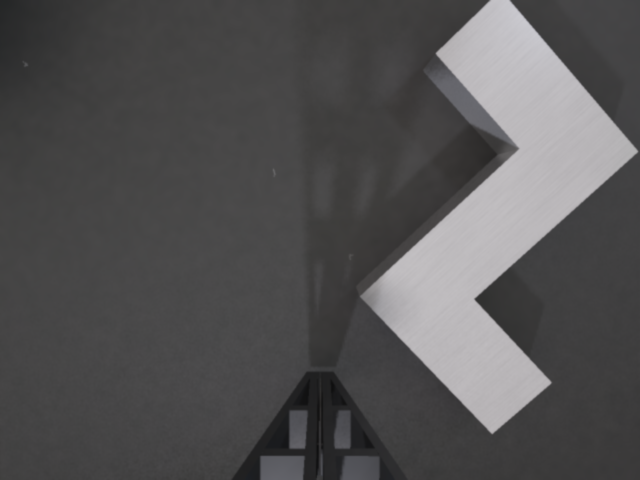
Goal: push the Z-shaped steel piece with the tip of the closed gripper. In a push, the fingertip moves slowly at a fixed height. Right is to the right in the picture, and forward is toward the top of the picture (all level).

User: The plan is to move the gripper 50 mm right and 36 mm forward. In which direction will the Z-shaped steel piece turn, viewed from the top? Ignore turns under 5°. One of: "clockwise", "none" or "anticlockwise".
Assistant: anticlockwise

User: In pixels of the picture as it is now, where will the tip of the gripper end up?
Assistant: [455, 289]

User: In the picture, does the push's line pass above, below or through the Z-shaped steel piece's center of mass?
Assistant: Below it
